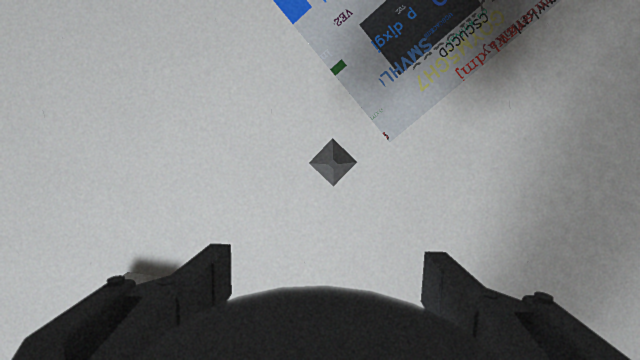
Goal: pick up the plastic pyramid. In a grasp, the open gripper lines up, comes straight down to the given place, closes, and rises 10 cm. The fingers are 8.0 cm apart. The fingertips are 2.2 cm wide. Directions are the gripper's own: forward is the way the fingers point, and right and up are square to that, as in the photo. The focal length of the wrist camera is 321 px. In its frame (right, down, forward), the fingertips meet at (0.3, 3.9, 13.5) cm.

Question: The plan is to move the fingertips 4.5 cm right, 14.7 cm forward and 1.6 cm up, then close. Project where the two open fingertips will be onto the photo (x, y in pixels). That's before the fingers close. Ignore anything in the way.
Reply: (334, 182) and (427, 184)

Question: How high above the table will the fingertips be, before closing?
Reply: 1.2 cm

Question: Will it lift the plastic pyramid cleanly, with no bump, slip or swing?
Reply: No.
